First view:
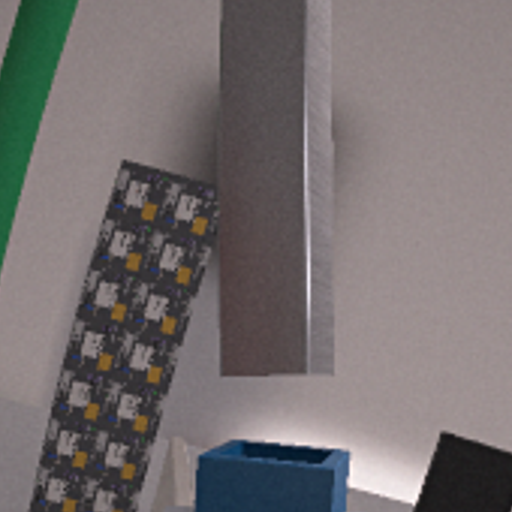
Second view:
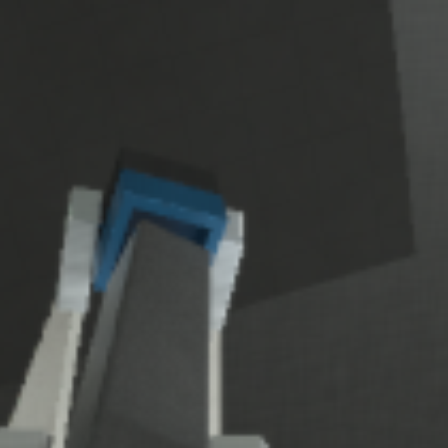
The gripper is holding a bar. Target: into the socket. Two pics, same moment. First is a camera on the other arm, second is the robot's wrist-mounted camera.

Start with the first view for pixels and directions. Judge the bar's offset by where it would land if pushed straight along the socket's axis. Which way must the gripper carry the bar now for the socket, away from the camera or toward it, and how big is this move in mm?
Toward the camera, 2.3 mm.

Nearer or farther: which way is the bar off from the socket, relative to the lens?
Farther

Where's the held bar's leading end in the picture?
[278, 375]

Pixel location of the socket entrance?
[278, 452]

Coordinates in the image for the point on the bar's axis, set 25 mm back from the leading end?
[277, 261]

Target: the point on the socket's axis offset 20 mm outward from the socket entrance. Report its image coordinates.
[286, 360]

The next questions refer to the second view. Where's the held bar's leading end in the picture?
[159, 269]

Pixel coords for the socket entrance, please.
[160, 254]

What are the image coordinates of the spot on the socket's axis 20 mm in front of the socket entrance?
[163, 283]

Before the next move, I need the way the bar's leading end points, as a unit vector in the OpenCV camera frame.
[-0.03, -0.50, 0.87]

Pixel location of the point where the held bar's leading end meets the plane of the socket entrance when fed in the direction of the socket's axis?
[156, 246]

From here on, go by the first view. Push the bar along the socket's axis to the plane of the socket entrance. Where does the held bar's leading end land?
[273, 450]

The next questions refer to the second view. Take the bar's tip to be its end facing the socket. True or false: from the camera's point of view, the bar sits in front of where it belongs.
True
